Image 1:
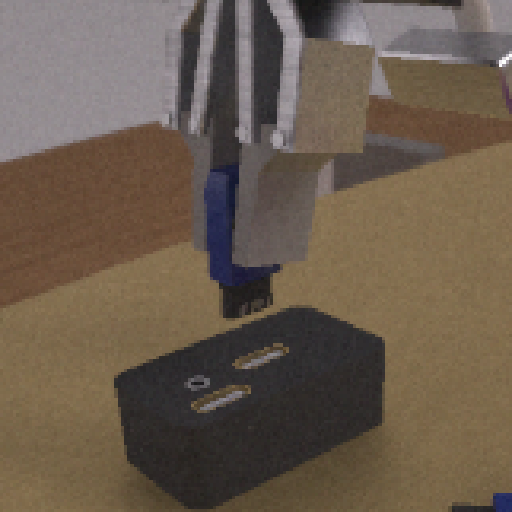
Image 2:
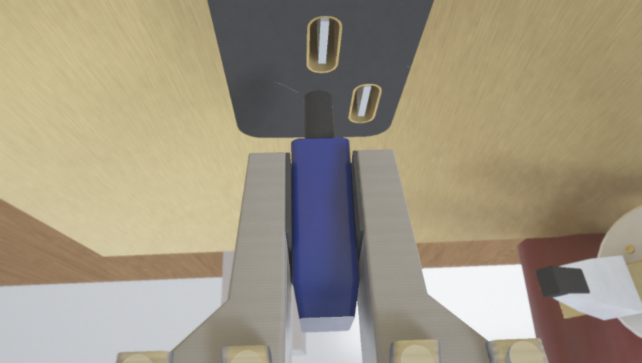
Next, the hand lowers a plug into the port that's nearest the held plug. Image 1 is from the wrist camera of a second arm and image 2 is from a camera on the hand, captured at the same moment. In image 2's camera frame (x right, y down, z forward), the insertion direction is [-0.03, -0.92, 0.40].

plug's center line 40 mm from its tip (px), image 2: [324, 290]
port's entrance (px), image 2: [323, 46]
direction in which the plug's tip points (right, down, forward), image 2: [-0.03, -0.90, 0.43]
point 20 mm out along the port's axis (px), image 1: [257, 300]
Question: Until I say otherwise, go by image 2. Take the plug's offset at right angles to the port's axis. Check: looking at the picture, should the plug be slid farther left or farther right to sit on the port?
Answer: Farther right
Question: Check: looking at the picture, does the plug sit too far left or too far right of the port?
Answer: Too far left
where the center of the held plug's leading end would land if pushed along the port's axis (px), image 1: [251, 358]
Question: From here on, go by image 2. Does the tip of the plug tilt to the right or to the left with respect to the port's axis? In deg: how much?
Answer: left, 0.1°
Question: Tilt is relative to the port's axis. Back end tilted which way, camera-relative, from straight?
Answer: Toward the camera.
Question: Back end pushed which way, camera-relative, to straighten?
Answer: Away from the camera.
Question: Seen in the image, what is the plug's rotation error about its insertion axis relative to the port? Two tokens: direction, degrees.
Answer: anticlockwise 1.7
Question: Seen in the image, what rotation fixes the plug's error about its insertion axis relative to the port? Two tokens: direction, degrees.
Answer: clockwise 1.7
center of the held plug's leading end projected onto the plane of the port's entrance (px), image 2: [315, 54]
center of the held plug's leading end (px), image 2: [317, 114]
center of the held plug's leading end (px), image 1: [247, 310]
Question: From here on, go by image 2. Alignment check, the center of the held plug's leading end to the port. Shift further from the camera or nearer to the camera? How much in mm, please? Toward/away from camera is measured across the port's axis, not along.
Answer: nearer, 2.8 mm
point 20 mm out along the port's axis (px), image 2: [326, 119]
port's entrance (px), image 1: [261, 356]
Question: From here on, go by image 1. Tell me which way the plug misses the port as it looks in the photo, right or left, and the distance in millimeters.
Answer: Left, 3.4 millimeters
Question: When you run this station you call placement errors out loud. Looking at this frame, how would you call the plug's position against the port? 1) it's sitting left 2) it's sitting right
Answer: 1
